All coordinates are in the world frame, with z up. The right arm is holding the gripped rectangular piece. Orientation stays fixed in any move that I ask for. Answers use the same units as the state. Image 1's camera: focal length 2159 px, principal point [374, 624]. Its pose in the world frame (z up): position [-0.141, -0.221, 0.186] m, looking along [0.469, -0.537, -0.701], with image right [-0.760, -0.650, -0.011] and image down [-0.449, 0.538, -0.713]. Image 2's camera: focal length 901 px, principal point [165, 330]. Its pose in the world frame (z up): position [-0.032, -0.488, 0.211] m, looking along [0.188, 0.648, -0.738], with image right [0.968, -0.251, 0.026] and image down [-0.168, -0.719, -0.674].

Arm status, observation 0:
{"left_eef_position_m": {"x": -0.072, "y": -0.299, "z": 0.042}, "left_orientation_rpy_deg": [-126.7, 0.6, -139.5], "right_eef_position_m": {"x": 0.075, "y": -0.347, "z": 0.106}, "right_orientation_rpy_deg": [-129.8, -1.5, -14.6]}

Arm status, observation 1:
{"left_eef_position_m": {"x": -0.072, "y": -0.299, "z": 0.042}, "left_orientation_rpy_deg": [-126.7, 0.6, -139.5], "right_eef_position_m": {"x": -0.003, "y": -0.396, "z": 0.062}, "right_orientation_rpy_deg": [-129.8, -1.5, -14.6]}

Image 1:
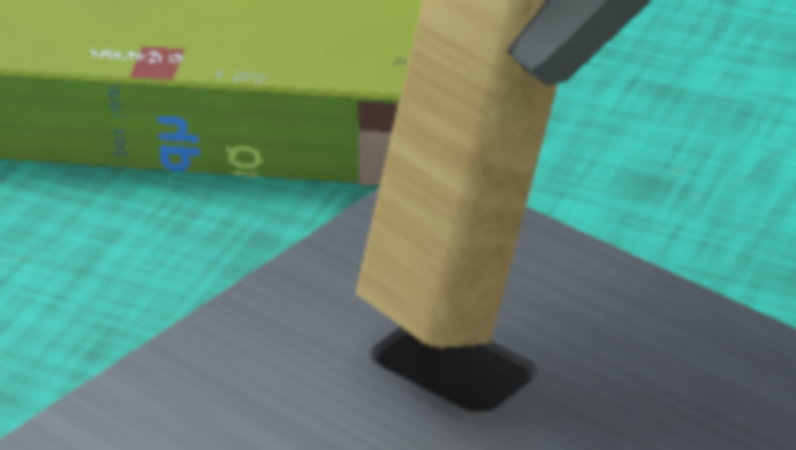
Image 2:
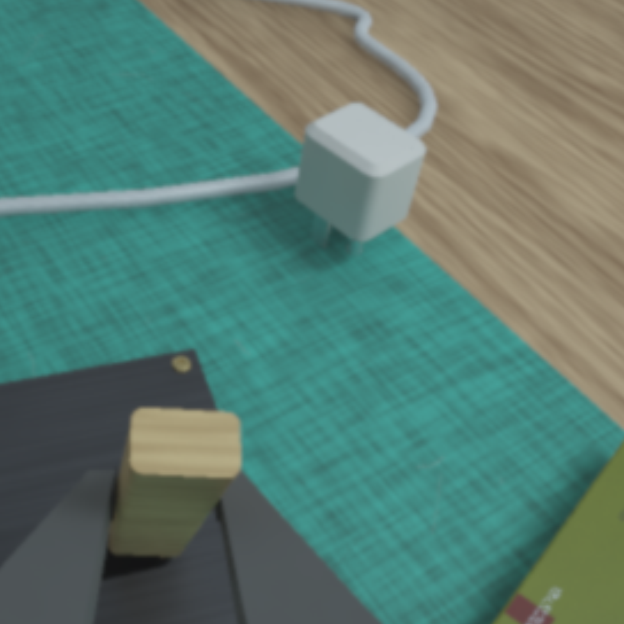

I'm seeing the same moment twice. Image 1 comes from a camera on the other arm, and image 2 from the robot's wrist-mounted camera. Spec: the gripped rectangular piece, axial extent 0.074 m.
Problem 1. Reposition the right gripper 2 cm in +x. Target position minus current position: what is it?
{"x": 0.020, "y": 0.000, "z": 0.000}

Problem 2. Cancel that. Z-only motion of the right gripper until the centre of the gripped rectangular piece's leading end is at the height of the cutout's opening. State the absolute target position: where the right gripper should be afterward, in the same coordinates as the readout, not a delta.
{"x": -0.003, "y": -0.396, "z": 0.057}
